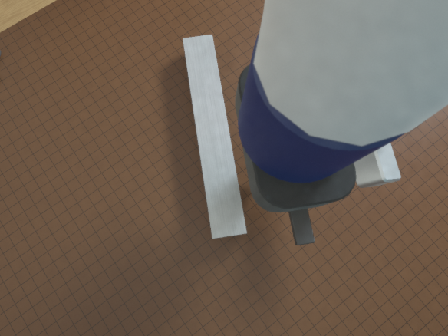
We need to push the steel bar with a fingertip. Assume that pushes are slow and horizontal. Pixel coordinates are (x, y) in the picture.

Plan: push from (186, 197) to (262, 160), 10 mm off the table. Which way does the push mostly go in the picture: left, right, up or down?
right

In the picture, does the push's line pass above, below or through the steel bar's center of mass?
Below it

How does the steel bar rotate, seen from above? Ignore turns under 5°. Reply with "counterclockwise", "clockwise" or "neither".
counterclockwise
